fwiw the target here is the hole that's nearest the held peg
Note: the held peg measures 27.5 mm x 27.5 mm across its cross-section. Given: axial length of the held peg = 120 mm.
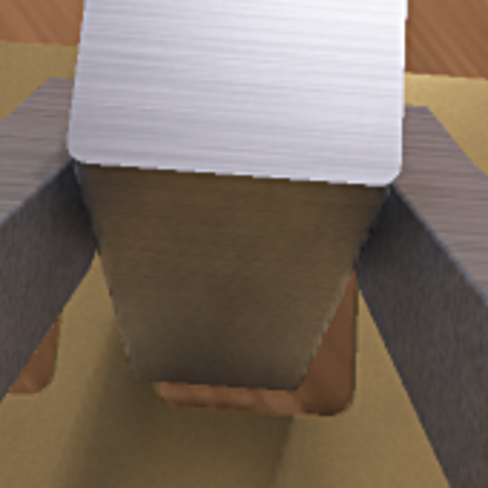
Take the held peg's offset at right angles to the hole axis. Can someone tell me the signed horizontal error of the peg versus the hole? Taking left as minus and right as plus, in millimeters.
-6.0 mm
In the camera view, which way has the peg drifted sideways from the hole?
To the left
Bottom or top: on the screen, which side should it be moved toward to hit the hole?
bottom
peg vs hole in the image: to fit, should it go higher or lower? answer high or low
low
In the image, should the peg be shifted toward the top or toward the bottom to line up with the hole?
Toward the bottom
